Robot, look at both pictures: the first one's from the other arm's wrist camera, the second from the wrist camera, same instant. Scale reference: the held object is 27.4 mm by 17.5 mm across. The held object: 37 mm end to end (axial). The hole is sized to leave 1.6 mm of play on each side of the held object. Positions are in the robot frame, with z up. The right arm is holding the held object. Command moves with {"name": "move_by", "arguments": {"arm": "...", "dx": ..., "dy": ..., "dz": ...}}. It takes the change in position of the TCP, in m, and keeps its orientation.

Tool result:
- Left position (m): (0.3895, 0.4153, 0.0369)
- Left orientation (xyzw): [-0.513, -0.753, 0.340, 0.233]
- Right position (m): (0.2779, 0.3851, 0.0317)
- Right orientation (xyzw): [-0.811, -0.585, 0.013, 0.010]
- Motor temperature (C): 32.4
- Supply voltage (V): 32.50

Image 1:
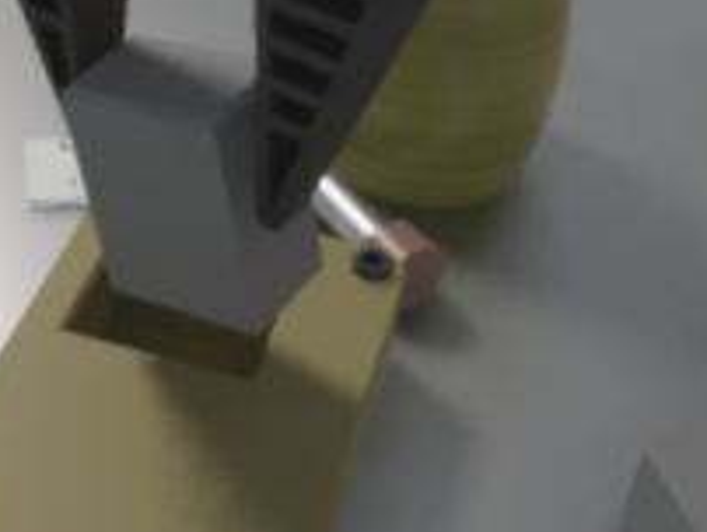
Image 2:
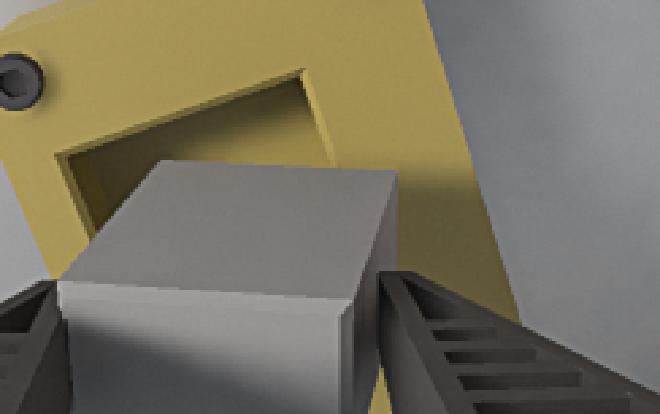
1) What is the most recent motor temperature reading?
32.4 C
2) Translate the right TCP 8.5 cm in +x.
{"name": "move_by", "arguments": {"arm": "right", "dx": 0.0850, "dy": 0.0000, "dz": 0.0000}}
